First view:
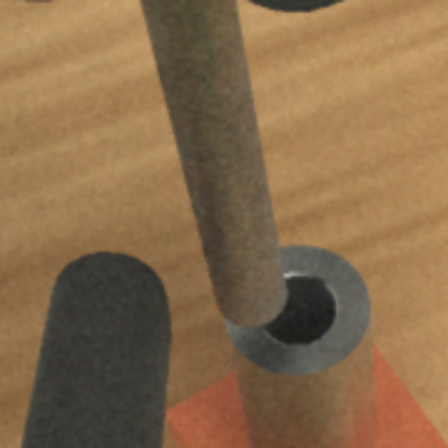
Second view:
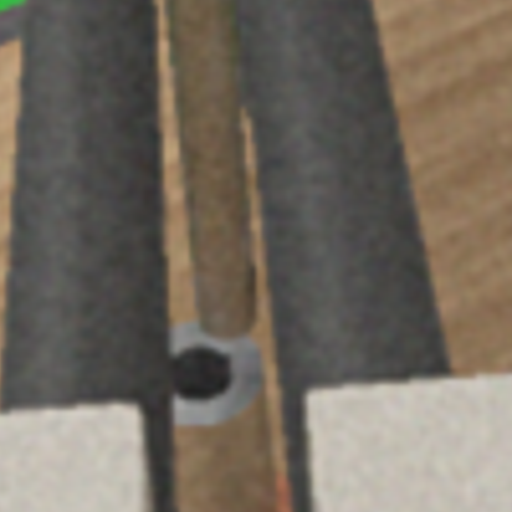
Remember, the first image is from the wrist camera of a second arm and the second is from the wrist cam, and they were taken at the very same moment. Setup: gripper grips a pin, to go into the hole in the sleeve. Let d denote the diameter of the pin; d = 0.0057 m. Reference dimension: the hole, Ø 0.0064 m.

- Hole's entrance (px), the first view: [297, 308]
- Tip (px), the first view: [251, 295]
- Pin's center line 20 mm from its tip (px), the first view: [222, 158]
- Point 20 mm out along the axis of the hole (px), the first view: [281, 179]
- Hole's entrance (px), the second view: [199, 371]
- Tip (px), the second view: [227, 316]
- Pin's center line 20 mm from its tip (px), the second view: [212, 154]
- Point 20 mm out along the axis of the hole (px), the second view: [177, 215]
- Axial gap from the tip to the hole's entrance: 5.1 mm
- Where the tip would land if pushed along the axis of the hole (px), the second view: [232, 353]
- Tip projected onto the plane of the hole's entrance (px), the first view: [256, 324]
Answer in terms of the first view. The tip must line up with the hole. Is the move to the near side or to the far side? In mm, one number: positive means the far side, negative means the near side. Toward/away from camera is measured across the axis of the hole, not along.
0.9
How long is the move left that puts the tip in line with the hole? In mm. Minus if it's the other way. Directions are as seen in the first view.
-3.5
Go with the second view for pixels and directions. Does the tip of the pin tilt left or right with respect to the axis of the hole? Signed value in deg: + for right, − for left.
-1.2
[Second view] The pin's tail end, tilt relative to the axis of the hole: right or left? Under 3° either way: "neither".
neither
